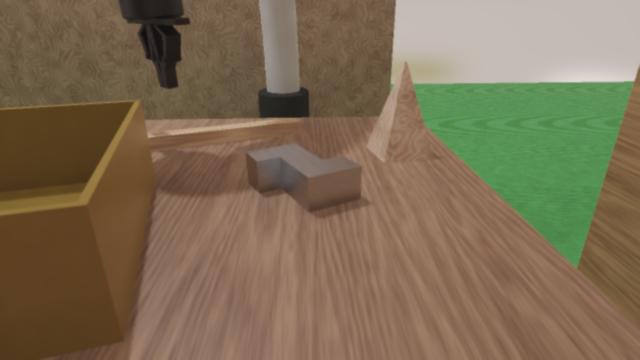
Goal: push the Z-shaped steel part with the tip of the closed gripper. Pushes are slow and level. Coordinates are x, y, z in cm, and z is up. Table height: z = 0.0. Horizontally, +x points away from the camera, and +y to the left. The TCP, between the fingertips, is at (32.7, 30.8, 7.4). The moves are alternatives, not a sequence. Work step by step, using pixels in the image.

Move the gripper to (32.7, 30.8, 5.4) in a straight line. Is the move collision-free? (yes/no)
Path of the gripper's tip: (169, 86) to (172, 105)
Height above the table: 7.4 cm to 5.4 cm
Nothing is in the way.
Answer: yes

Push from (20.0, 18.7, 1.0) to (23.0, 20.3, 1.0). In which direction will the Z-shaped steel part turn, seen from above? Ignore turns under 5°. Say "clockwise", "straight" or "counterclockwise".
Center of mass: (301, 174)
Path: (271, 189) to (257, 176)
Looking along the push, its line passes 3.1 cm left of the center of mass.
Pushing on the left turns it clockwise.
Answer: clockwise

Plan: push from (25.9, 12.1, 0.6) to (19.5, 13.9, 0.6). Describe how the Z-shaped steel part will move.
Center of mass: (301, 174)
Path: (345, 168) to (328, 196)
Looking along the push, its line passes 2.9 cm left of the center of mass.
Pushing on the left turns it clockwise.
Answer: It slides, and turns clockwise by about 40° (seen from above).

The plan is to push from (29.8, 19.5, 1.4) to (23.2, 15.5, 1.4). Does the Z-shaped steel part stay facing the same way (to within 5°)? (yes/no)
Center of mass: (301, 174)
Path: (273, 148) to (310, 171)
Looking along the push, its line passes 1.2 cm left of the center of mass.
Pushing on the left turns it clockwise.
Answer: no

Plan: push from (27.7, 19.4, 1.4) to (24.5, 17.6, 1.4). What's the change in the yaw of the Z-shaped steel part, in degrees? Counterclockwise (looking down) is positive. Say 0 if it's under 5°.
Center of mass: (301, 174)
Path: (273, 154) to (288, 165)
The line of the push goes through the center of mass.
That leaves almost no lever to turn it.
Answer: 0

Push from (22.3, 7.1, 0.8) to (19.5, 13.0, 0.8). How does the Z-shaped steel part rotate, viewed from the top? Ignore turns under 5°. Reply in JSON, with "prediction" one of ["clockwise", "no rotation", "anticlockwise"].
Center of mass: (301, 174)
Path: (403, 181) to (339, 194)
Looking along the push, its line passes 3.7 cm left of the center of mass.
Pushing on the left turns it clockwise.
Answer: {"prediction": "clockwise"}

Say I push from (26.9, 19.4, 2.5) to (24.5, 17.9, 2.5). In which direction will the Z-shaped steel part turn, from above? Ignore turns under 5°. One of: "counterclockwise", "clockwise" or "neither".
Center of mass: (301, 174)
Path: (271, 147) to (284, 155)
The line of the push goes through the center of mass.
That leaves almost no lever to turn it.
Answer: neither
